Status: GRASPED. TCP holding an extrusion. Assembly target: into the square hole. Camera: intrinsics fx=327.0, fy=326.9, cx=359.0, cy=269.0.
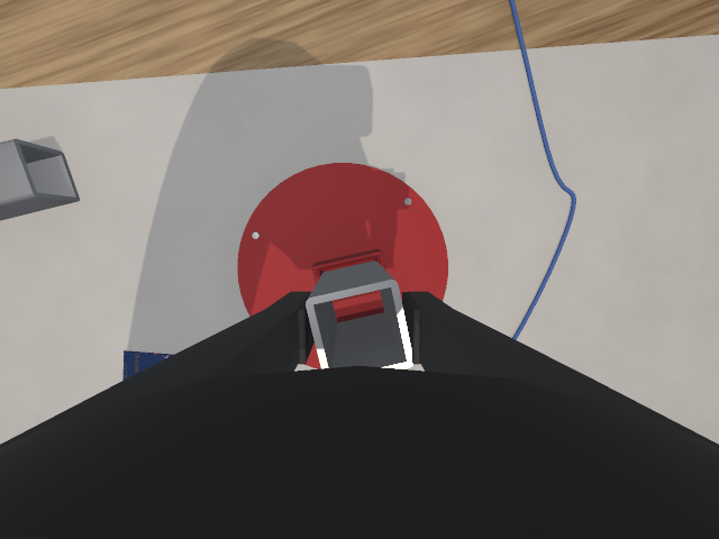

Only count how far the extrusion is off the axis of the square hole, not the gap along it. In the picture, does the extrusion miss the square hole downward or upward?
It misses upward in the picture.
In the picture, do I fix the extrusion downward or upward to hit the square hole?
Fix it downward in the picture.
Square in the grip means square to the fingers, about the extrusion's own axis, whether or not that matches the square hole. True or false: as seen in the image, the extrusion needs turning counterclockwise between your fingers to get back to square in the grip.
False
